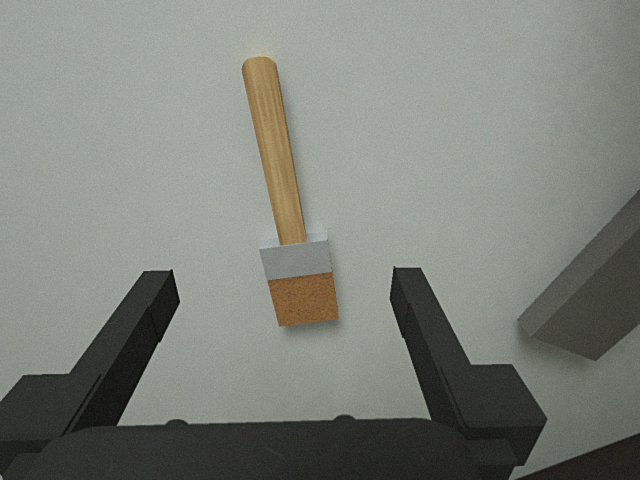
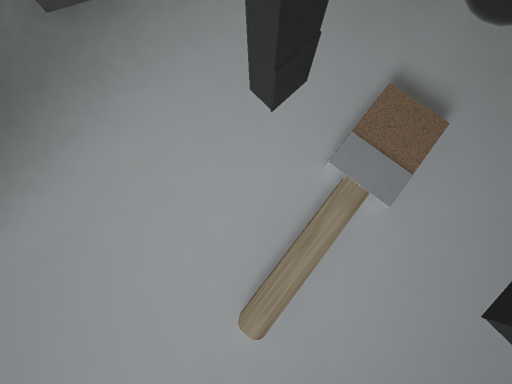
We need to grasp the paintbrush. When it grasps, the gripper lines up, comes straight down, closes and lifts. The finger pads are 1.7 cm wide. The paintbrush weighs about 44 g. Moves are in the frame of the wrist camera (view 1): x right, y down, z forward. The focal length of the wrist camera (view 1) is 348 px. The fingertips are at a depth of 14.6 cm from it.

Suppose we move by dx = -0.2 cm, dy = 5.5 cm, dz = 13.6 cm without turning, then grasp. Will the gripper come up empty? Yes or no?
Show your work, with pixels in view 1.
Open fingertips: (244, 331) and (355, 329)
Their height above the table: 0.5 cm
Way in: clear.
Between the pads: nothing. They close 0.2 cm to the side of it.
Answer: Yes
